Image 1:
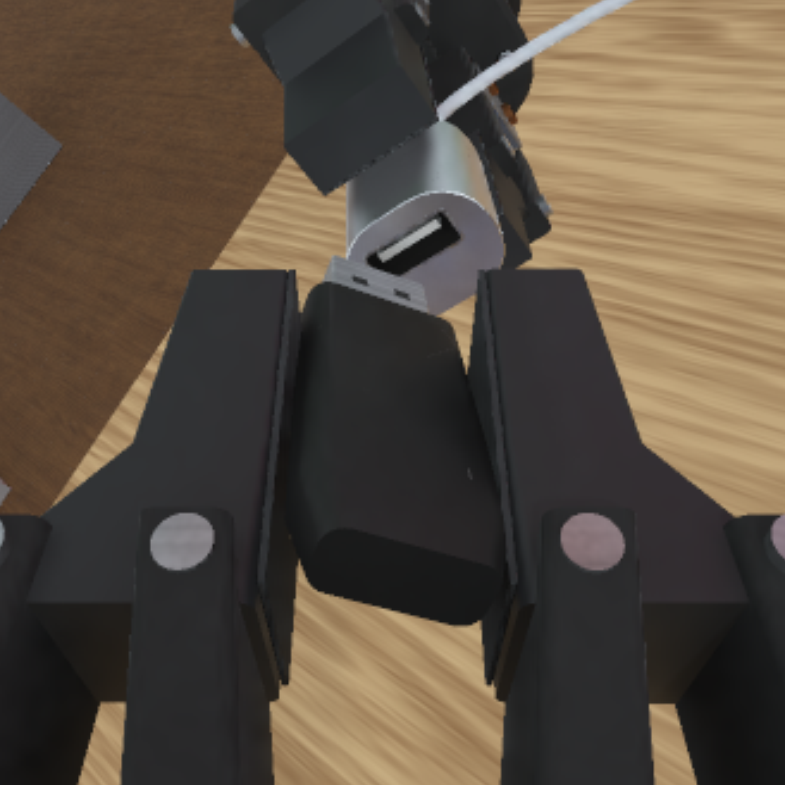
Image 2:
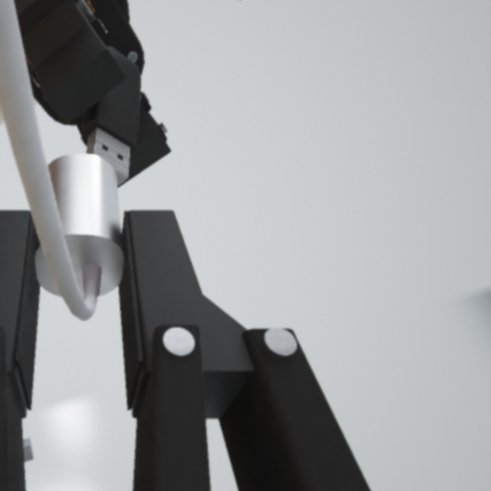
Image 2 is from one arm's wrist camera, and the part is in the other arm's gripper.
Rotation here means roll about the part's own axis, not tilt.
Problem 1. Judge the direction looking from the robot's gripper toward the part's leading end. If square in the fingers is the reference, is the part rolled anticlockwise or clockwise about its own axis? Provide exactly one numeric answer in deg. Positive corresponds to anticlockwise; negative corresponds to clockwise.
-21.4
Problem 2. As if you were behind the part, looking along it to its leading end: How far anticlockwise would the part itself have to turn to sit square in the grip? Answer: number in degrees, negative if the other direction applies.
+21.4
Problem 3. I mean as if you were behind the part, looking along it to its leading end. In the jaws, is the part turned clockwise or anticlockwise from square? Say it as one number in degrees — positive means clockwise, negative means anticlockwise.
+21.4
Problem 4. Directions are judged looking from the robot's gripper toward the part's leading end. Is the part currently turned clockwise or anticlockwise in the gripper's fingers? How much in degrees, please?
clockwise, 21.4°
